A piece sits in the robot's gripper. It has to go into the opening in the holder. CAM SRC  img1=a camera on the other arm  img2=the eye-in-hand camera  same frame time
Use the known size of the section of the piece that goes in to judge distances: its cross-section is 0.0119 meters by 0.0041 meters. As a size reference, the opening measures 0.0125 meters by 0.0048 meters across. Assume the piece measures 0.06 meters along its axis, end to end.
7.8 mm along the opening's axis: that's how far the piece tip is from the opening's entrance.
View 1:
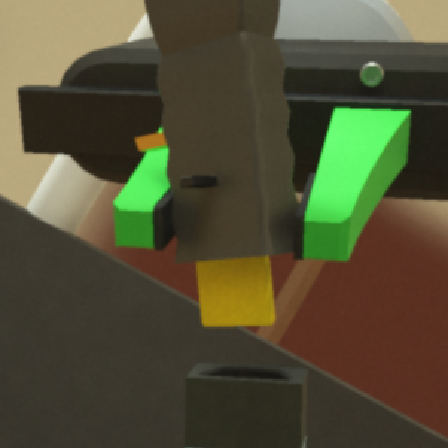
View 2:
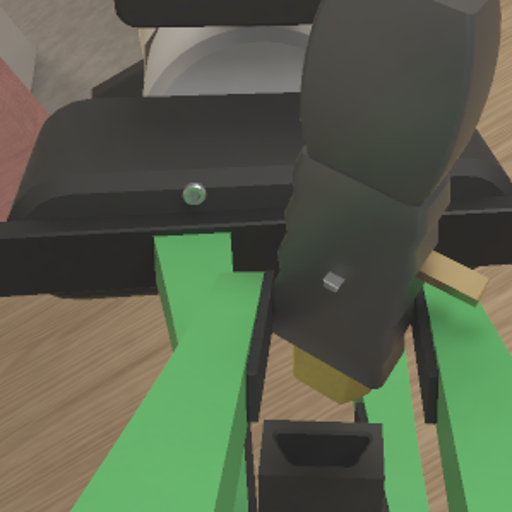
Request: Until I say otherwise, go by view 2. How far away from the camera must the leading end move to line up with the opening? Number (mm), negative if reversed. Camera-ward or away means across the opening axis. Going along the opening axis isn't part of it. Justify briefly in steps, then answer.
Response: View 2: leading end at (324, 380), opening at (322, 448)
View 1: leading end at (244, 323), opening at (247, 372)
Let g be the gap along the axis, d the offset away from view 2's camera, and s the offset to the right in view 2
s ≈ -0.1 mm
In view 2 it looks 8.0 mm out along the axis: 0.61 g + 0.79 d = 8.0
In view 1 it looks 6.5 mm out along the axis: 0.97 g - 0.25 d + 0.04 s = 6.5
Solving: g = 7.8 mm, d = 4.1 mm
Final answer: -4.1
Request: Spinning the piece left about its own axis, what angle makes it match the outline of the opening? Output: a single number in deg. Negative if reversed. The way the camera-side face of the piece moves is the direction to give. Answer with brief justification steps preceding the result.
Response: Across its leading end, its midline runs from (288, 359) to (361, 402)
Matched to the opening, that would run from (282, 375) to (366, 385)
So it's rolled about 28° left
Final answer: -28
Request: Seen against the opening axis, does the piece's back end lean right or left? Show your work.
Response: Leading end at (324, 380)
50 mm back along its center line: (400, 61)
If it were straight, that would be at (338, 40)
The difference has a component of 61.9 px right
At about 9.76 px/mm, that's 61.9 / 9.76 = 6.3 mm
Its back end leans asin(6.3 / 50) = 7° that way, so its leading end points left
Final answer: Right
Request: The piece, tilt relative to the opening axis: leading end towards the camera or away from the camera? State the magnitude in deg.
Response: Away, 4°
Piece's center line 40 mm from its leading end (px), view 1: (215, 26)
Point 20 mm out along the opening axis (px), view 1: (250, 230)
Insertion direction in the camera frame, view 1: [-0.02, 1.00, 0.09]
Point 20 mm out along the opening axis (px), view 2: (327, 336)
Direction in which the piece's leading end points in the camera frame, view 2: [-0.16, 0.84, 0.51]
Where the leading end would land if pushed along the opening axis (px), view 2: (322, 421)
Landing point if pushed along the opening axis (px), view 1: (243, 380)
